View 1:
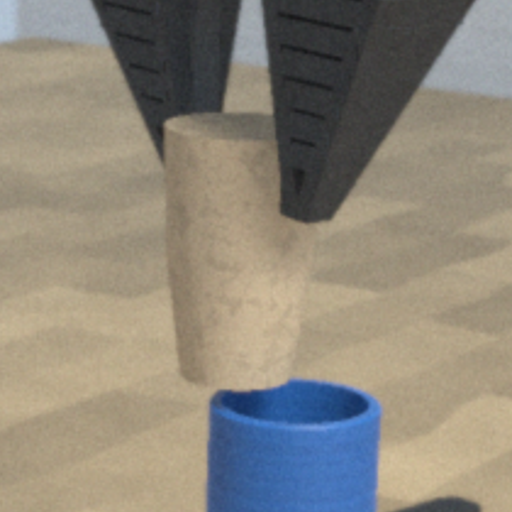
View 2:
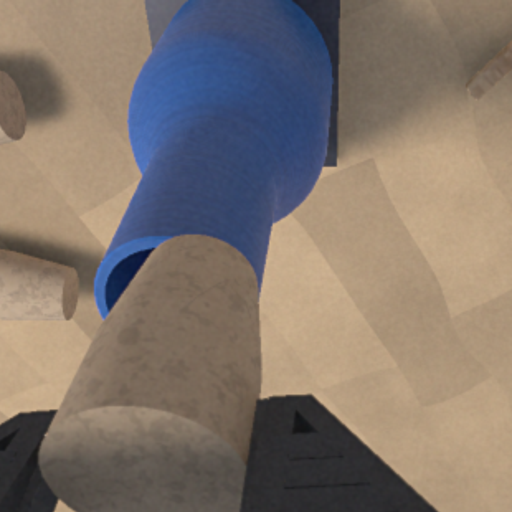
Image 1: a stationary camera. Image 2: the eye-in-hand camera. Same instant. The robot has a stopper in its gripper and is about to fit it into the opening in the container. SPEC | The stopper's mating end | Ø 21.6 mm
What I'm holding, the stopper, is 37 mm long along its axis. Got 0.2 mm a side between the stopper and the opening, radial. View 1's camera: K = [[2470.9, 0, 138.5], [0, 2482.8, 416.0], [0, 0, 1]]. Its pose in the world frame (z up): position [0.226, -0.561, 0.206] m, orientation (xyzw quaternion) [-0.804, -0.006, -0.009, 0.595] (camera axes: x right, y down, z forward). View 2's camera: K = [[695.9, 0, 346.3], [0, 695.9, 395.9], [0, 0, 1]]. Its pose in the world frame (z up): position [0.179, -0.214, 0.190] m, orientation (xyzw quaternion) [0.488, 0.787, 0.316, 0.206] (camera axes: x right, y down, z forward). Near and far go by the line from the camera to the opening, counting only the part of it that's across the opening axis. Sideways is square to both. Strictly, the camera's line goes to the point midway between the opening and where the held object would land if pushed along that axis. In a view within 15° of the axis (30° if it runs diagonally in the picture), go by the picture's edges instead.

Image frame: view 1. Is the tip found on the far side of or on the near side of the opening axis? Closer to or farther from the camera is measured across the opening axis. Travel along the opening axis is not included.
Far side
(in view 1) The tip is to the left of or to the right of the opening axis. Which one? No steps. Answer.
Left
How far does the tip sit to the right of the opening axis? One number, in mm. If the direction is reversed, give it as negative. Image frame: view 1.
-9
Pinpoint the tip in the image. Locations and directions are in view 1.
(235, 374)
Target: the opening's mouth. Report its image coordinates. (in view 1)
(295, 401)
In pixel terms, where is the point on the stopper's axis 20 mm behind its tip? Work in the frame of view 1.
(239, 242)
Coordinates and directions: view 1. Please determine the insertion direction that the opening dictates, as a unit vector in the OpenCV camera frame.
[-0.02, 0.96, 0.29]
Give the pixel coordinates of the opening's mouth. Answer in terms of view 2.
(175, 307)
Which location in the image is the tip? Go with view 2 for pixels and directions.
(201, 283)
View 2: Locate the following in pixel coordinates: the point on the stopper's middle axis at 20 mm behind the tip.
(176, 374)
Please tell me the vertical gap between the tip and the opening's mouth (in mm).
3
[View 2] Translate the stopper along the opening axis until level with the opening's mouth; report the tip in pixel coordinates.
(205, 270)
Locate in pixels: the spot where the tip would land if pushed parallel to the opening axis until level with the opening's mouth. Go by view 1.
(234, 396)
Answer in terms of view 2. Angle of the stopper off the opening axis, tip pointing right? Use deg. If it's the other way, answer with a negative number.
0
